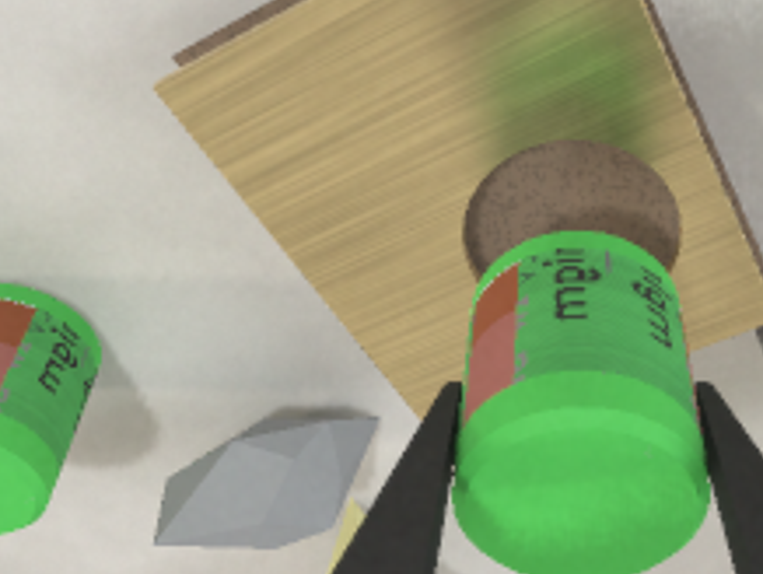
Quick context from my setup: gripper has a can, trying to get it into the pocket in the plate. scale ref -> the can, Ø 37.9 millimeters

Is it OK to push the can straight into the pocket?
Yes. It's lined up and straight, so guide it straight in.
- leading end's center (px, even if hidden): (575, 313)
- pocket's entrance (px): (571, 239)
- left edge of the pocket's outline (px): (462, 244)
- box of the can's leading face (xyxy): [483, 234, 668, 383]
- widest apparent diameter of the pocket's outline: 219 px
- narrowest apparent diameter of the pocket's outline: 186 px
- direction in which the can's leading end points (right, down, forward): [0.00, -0.65, 0.76]
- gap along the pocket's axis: 28 mm
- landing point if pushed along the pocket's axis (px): (572, 232)
